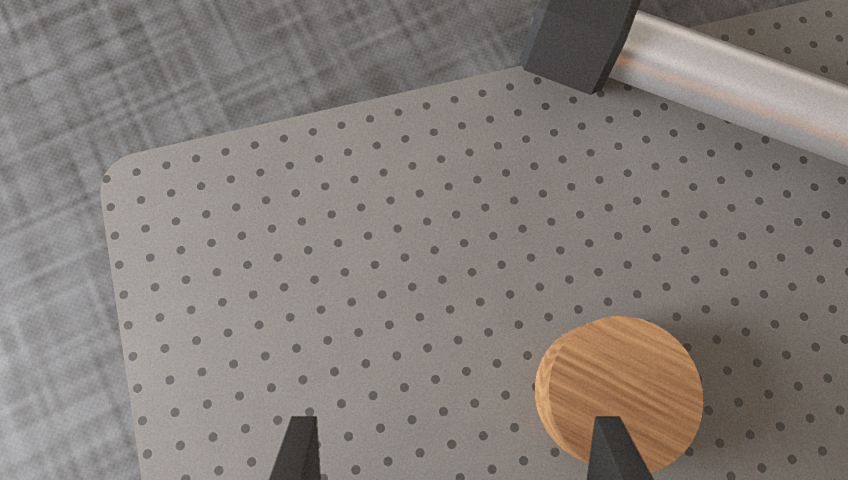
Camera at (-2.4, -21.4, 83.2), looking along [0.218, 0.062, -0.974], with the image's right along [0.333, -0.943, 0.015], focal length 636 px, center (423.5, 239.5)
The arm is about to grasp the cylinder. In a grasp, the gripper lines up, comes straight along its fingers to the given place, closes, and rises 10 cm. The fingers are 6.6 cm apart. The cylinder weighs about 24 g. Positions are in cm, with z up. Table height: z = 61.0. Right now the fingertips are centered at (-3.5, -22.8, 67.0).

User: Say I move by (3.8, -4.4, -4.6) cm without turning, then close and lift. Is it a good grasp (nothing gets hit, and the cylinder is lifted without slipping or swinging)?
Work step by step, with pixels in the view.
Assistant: Open fingertips: (510, 368) and (714, 369)
Their height above the table: 1.4 cm
Way in: clear.
The fingers overlap it by 1.9 cm from their tips.
Width at the pads: 4.6 cm
Once gripped, the pads press on it head-on.
Weight: about 24 g
Center of mass: (614, 393)
The pads can hold that.
Answer: Yes

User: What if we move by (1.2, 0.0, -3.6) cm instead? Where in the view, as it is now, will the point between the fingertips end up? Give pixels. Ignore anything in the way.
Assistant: (460, 400)

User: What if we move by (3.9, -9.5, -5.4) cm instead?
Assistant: (754, 416)

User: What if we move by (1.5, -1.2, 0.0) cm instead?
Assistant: (521, 406)
